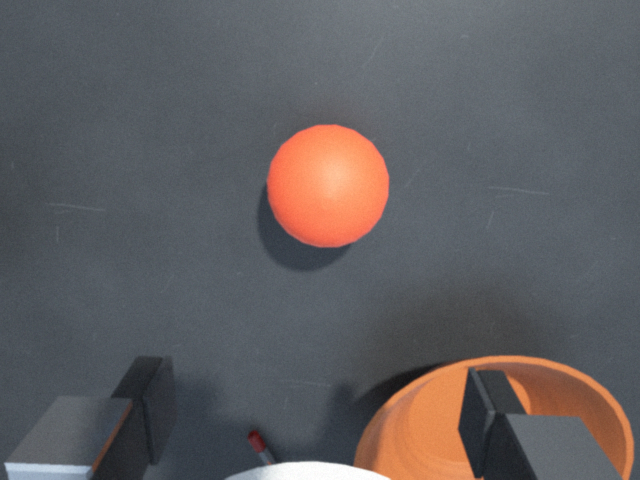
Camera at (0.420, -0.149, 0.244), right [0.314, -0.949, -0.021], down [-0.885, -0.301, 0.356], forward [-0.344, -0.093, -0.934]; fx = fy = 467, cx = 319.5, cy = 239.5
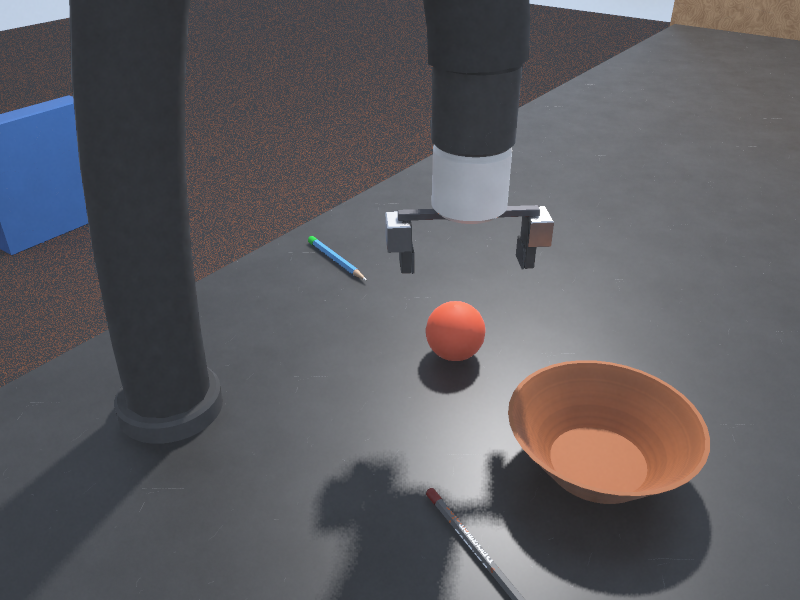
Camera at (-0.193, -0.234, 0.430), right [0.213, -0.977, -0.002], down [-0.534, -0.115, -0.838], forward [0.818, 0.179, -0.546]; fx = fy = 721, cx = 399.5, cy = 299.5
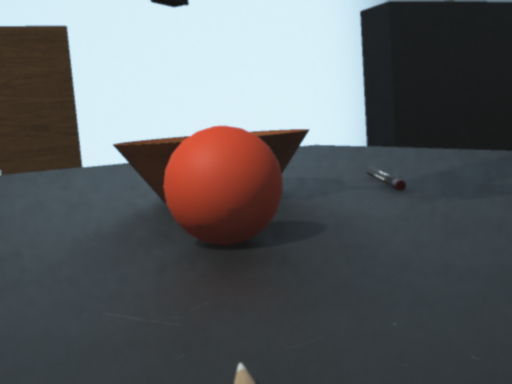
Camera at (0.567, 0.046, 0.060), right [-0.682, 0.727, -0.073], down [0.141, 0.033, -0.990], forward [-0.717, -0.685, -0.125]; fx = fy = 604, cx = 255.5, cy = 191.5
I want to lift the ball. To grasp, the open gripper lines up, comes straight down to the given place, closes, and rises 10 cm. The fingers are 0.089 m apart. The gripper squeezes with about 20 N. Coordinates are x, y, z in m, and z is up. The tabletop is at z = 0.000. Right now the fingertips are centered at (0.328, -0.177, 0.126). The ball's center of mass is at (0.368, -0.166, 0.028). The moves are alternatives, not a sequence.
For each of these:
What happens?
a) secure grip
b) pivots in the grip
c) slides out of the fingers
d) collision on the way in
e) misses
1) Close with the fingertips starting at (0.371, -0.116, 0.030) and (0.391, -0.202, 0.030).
a
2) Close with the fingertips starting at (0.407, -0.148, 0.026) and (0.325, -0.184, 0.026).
a
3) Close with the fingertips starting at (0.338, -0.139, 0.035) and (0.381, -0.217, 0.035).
a
